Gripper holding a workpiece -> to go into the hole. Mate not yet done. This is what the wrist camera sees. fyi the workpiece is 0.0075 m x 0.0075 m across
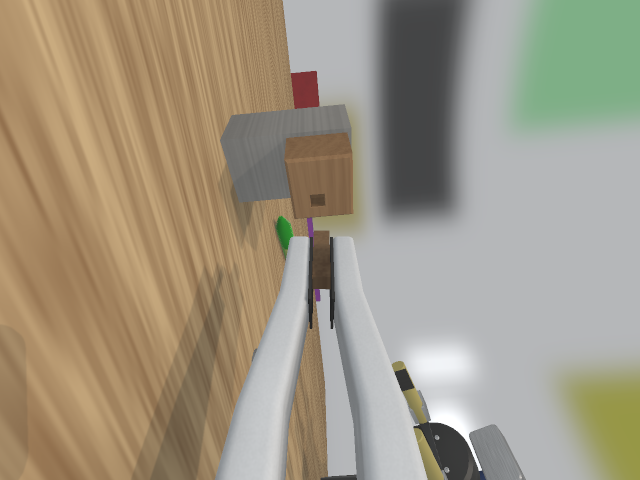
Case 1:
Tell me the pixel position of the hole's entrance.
(317, 200)
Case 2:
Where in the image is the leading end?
(321, 236)
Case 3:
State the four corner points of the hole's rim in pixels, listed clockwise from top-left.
(309, 195), (324, 194), (325, 206), (311, 207)
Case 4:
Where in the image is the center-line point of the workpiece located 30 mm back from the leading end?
(321, 281)
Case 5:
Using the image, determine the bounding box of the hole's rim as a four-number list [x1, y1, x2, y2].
[309, 194, 325, 207]
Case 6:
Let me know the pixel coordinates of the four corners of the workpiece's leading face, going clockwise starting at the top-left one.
(313, 230), (329, 230), (329, 242), (314, 242)
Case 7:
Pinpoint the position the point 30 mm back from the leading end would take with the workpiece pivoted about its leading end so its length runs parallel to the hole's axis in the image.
(324, 284)
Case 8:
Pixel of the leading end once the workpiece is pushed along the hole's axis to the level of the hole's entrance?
(319, 196)
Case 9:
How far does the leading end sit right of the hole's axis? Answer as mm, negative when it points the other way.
0.9
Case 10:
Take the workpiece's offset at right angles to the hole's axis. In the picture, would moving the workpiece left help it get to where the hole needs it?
Yes
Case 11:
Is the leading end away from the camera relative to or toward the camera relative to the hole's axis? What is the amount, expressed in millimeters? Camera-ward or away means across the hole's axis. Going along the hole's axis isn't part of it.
toward, 2.8 mm
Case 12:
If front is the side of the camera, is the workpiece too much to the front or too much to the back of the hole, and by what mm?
Too much to the front, 2.8 mm.
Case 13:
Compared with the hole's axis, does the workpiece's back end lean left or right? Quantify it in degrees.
left, 2°
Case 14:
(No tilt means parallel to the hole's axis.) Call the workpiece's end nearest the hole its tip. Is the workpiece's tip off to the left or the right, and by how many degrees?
The right, 2°
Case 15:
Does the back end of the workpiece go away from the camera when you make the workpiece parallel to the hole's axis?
yes
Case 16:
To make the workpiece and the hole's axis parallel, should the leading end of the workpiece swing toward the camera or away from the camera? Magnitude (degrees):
toward, 3°
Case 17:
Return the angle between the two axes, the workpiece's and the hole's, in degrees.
4°
